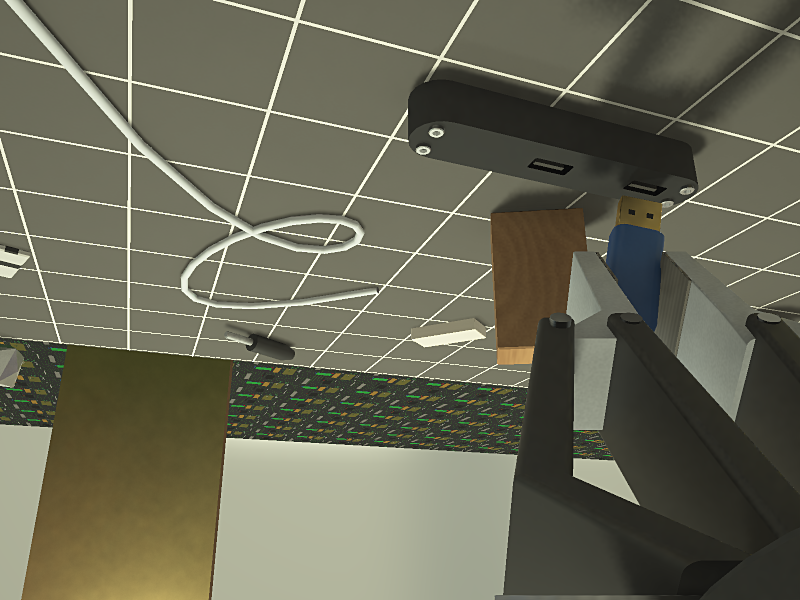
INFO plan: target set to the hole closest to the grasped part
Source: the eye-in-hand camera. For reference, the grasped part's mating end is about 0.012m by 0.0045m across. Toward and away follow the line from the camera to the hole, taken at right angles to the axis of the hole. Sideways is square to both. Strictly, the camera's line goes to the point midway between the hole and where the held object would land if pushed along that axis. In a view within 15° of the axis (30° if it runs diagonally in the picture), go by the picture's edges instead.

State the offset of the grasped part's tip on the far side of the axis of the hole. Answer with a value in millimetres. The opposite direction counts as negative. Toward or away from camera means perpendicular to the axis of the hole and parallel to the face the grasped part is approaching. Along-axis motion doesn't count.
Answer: -2
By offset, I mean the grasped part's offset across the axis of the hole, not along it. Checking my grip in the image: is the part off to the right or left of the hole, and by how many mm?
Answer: Left, 2 mm
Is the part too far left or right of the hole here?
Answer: left
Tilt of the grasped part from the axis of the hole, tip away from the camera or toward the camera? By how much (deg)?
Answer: 12° away
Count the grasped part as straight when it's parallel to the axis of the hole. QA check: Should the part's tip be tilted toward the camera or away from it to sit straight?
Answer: The tip should be tilted 12° toward the camera.
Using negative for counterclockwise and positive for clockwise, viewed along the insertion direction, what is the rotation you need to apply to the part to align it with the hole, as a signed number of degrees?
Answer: +21°
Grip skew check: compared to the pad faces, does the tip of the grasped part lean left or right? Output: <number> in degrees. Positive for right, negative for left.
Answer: 14
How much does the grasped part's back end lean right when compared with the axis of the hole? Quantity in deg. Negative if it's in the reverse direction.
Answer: -11
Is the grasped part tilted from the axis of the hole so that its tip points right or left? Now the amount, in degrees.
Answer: 11° right
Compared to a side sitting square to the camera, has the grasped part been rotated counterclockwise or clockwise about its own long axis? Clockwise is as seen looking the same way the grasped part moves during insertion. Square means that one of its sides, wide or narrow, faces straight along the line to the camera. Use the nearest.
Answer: clockwise
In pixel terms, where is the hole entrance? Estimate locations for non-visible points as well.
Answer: (645, 188)
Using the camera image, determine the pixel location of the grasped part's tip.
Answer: (640, 203)
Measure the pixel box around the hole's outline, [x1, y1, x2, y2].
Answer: [622, 180, 667, 196]
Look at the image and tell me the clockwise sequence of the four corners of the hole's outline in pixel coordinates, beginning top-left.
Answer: (622, 188), (633, 180), (667, 188), (656, 196)
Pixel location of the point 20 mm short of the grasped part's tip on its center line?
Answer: (634, 258)
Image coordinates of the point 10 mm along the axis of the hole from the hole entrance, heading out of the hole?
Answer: (649, 217)
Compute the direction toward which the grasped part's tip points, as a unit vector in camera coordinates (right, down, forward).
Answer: [0.24, -0.86, 0.45]
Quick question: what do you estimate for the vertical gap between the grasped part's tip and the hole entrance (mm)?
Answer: 6
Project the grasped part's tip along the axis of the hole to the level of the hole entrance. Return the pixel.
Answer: (637, 186)
